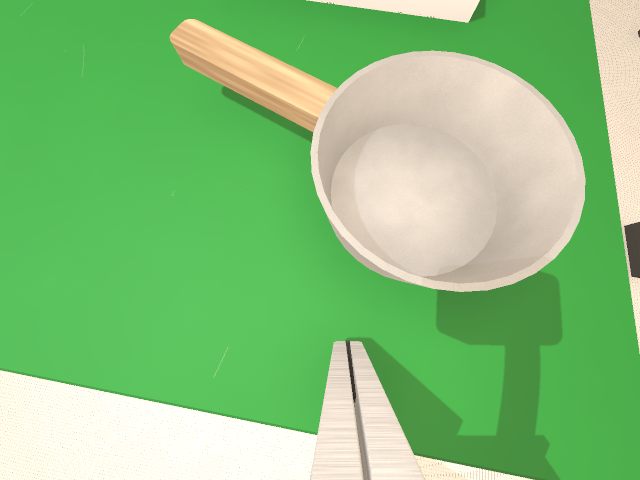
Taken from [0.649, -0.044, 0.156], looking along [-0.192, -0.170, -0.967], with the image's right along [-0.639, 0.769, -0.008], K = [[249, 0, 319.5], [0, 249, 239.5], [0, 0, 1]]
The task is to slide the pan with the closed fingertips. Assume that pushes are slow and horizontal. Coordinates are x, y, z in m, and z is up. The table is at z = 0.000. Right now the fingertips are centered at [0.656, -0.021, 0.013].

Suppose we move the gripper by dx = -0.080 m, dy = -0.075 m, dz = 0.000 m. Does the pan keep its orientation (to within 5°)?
No.

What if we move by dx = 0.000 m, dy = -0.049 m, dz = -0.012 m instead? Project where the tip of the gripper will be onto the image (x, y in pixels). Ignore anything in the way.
[282, 286]

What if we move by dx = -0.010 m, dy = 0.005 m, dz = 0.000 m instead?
[366, 335]
